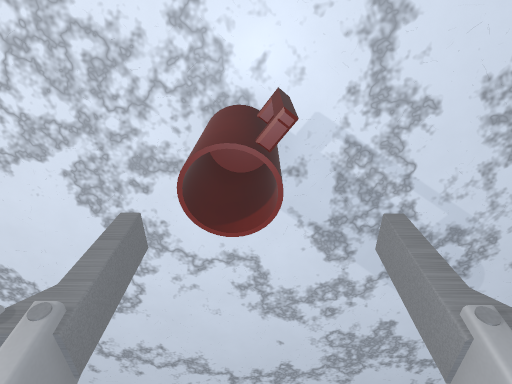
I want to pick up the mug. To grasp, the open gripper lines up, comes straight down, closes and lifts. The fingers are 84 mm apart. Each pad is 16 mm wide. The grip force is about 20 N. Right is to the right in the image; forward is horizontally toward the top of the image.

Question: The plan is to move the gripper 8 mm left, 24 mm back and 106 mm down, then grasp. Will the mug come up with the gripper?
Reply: No

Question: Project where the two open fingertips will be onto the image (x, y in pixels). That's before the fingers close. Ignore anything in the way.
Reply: (190, 170) and (308, 171)

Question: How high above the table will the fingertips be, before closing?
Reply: 79 mm

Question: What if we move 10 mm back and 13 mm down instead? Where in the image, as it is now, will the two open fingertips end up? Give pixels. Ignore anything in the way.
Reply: (160, 233) and (364, 234)

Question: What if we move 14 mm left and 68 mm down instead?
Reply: (160, 159) and (310, 159)

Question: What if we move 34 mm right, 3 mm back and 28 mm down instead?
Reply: (243, 199) and (433, 199)

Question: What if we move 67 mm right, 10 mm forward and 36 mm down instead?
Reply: (317, 166) and (507, 166)
